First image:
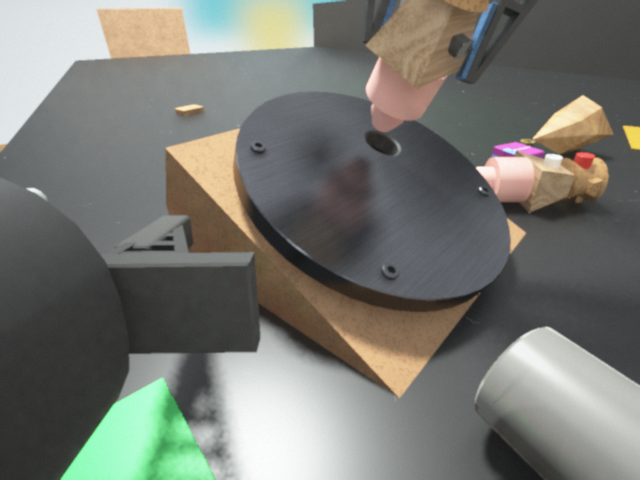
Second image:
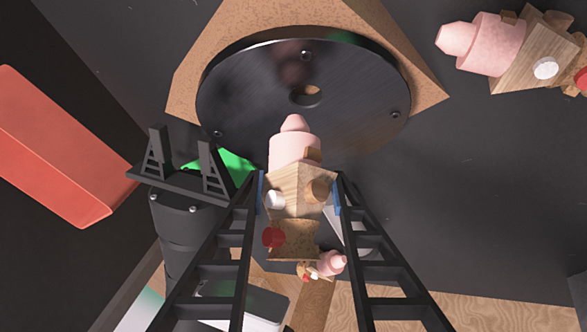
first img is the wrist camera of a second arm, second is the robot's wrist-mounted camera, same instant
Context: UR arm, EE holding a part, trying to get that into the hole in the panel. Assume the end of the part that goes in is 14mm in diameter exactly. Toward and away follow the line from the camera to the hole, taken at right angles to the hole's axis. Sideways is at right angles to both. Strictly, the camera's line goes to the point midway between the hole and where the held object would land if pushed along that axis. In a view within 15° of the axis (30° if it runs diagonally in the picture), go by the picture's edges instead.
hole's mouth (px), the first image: (382, 142)
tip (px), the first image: (381, 125)
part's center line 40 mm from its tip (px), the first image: (433, 27)
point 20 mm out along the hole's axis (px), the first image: (404, 101)
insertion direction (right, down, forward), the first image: [-0.30, 0.62, 0.72]
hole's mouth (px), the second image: (306, 97)
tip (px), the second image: (295, 118)
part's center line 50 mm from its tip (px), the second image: (294, 220)
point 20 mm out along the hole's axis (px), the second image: (307, 131)
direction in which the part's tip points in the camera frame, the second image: [0.01, -0.94, 0.34]
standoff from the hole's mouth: 9.5 mm
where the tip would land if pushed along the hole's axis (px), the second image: (295, 102)
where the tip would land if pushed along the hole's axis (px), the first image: (371, 144)
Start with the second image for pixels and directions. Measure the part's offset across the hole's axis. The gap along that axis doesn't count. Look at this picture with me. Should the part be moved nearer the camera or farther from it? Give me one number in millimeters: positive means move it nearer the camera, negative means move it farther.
+4.0 mm
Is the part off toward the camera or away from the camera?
away from the camera
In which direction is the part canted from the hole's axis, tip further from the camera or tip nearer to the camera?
nearer
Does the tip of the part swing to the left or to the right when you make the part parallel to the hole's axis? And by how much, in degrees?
left, 1 degree
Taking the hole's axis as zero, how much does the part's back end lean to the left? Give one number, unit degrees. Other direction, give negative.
1
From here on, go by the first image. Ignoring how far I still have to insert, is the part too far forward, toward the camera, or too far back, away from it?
It's too far forward.
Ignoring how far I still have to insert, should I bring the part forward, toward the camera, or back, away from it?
I should bring it back.
